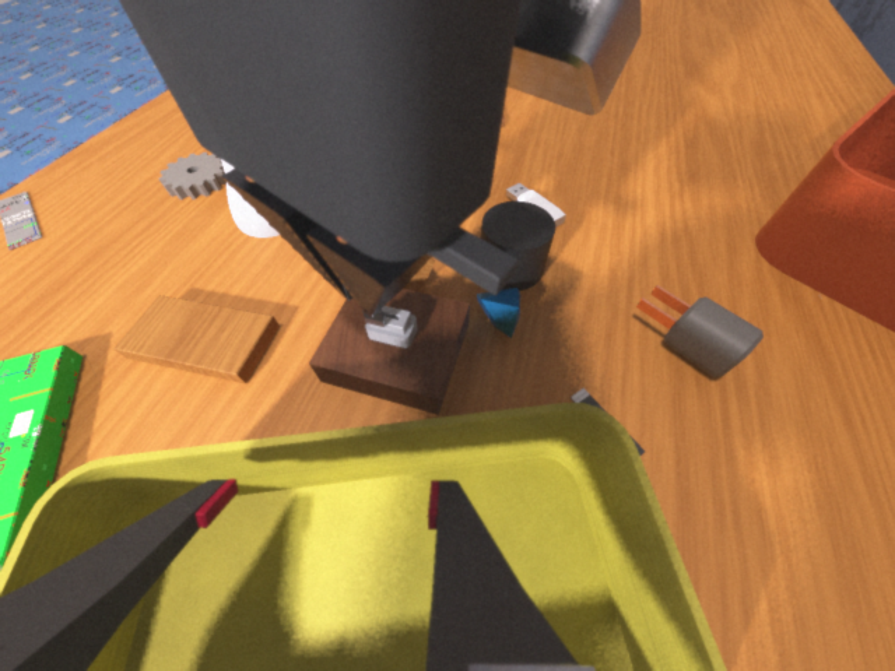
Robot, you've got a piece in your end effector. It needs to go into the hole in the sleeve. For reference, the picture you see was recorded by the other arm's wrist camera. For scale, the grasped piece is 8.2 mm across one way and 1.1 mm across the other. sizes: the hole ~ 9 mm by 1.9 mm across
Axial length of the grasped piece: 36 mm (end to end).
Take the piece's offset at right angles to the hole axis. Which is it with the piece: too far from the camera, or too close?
Too close to the camera, 3.0 mm.
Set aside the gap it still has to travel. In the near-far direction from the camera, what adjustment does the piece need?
Move it farther from the camera.
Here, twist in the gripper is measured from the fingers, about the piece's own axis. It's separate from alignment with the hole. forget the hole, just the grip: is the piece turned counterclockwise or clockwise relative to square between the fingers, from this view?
counterclockwise
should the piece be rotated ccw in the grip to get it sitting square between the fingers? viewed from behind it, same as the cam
no
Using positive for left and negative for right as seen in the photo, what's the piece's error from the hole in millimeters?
+6.6 mm
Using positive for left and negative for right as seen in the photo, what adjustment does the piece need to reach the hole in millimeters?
-6.6 mm
